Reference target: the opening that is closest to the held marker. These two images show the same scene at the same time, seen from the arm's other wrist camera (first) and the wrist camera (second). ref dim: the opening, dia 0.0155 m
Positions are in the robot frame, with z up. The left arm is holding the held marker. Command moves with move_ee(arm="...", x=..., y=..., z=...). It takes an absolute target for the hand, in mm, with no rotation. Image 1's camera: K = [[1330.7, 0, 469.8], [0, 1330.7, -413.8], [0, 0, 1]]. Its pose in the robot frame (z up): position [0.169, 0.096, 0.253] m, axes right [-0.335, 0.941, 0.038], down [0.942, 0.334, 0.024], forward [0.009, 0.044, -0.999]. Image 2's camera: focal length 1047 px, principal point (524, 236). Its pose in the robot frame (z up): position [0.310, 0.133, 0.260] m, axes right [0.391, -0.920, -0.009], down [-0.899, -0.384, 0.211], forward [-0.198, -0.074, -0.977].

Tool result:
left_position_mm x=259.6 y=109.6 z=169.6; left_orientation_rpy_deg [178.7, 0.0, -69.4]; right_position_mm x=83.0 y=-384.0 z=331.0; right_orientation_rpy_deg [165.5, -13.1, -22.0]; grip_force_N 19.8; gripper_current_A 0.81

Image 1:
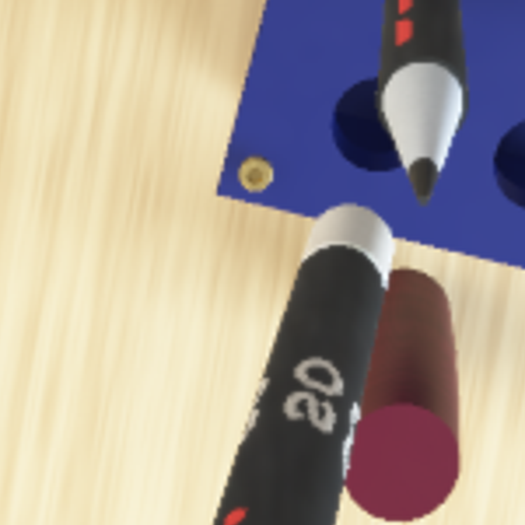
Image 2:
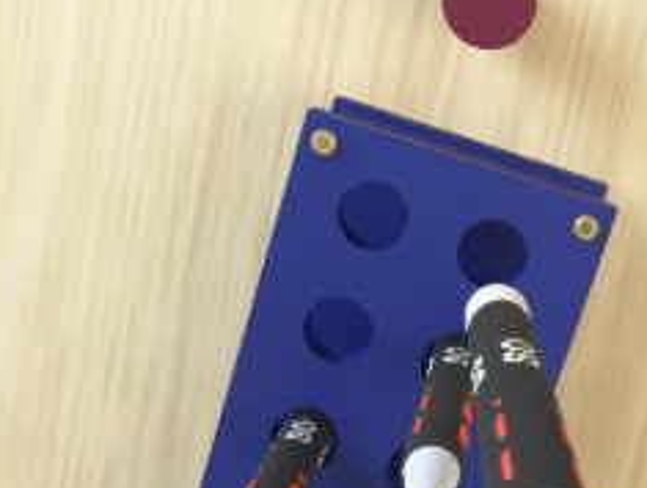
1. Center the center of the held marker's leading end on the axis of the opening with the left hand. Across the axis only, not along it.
move_ee(arm="left", x=260.2, y=112.4, z=169.6)
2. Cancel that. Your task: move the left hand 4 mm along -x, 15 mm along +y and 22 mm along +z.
move_ee(arm="left", x=255.6, y=124.6, z=191.6)
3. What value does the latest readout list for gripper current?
0.81 A
